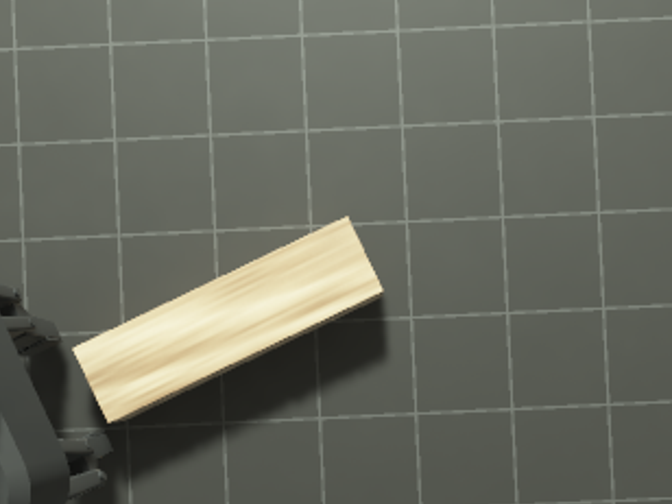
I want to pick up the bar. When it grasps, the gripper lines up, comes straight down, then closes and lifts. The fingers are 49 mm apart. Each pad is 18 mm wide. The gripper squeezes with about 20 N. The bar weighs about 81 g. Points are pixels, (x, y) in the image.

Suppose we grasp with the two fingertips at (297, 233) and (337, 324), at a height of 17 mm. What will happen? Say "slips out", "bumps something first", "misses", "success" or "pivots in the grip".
success
